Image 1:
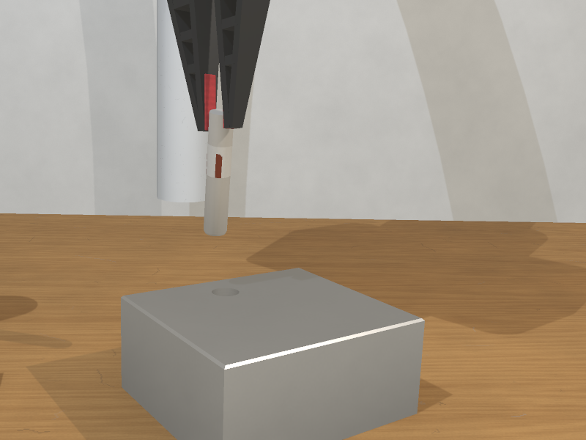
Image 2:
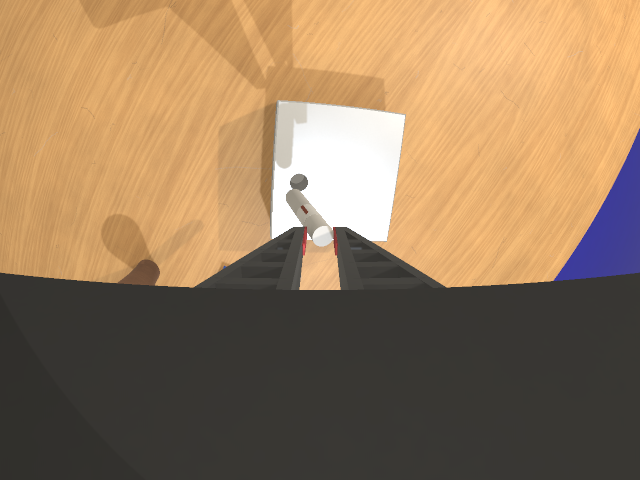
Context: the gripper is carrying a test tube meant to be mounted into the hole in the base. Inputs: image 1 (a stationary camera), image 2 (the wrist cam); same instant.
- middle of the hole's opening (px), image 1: [225, 291]
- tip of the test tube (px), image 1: [215, 231]
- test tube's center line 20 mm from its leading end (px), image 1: [217, 181]
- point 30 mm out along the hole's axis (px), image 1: [227, 213]
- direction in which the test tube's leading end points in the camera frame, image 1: [-0.09, 0.92, 0.38]
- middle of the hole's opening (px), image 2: [299, 182]
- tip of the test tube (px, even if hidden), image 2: [293, 196]
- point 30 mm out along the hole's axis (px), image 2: [304, 196]
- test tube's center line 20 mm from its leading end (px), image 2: [304, 211]
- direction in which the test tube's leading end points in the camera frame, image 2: [-0.32, -0.44, 0.84]
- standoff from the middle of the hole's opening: 2.2 cm
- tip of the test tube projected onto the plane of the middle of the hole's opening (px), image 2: [290, 186]
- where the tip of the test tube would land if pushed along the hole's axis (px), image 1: [214, 289]
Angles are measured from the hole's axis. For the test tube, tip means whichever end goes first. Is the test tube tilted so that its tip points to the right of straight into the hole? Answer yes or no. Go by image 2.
no
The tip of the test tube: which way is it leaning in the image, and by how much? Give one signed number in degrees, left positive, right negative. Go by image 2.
10°
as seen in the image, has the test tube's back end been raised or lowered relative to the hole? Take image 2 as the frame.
it's been lowered.
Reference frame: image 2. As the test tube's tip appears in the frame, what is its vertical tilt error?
Tip tilted up
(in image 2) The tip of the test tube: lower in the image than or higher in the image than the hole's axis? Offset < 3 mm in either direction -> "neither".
neither
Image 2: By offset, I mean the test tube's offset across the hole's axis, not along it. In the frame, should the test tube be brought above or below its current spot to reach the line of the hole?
Above
